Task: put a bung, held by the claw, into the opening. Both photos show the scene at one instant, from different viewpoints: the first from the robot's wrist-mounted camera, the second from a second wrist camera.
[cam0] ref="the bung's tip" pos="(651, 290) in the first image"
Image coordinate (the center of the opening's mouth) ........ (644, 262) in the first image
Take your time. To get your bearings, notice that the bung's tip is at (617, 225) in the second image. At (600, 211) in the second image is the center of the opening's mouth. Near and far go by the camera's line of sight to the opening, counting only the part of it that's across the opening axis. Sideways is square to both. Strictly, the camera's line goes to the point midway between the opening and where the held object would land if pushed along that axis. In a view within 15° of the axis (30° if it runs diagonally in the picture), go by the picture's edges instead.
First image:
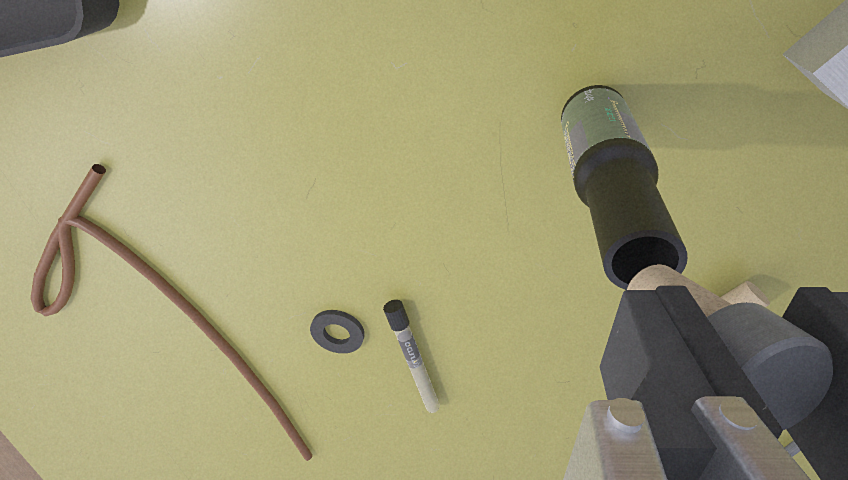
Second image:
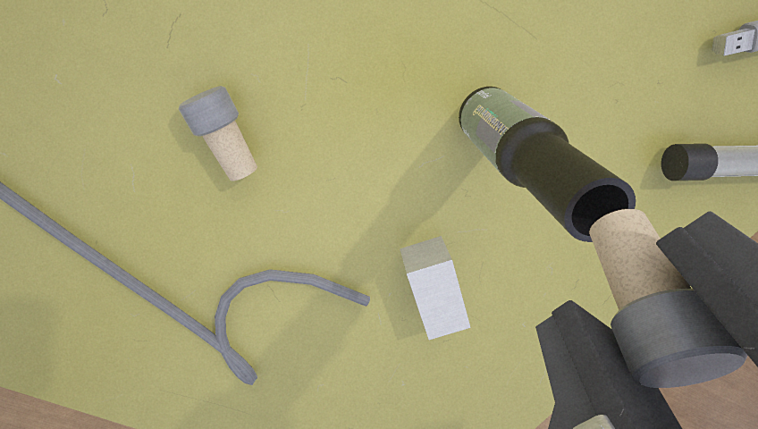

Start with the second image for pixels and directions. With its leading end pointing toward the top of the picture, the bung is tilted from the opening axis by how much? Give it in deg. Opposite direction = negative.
19
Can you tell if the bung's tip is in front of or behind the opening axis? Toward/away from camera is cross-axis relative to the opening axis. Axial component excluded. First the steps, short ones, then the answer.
The second image: leading end at (617, 225), opening at (600, 211)
The first image: leading end at (651, 290), opening at (644, 262)
Let g be the gap along the axis, d the offset away from the second image's camera, and s the offset downward in the second image
s ≈ 0.0 mm
In the second image it looks 5.2 mm out along the axis: 0.66 g + 0.75 d = 5.2
In the first image it looks 6.5 mm out along the axis: 0.63 g - 0.68 d + 0.36 s = 6.5
Solving: g = 9.1 mm, d = -1.1 mm
So: in front
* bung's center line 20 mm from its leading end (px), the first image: (714, 338)
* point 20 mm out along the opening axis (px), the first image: (664, 319)
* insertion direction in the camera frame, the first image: [0.16, -0.56, 0.81]
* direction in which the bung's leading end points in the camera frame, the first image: [-0.18, -0.37, 0.91]
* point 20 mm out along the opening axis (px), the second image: (648, 251)
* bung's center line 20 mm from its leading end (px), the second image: (653, 299)
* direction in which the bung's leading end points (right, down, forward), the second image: [-0.04, -0.77, 0.64]
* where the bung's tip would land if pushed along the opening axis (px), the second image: (597, 209)
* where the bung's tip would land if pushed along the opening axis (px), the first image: (643, 265)
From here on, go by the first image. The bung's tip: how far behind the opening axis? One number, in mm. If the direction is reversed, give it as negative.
1.0
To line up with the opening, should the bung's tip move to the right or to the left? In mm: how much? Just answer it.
0.5 mm right
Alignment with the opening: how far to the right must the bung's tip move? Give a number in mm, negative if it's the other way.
0.5
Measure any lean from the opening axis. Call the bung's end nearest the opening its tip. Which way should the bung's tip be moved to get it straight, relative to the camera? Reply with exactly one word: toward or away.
toward
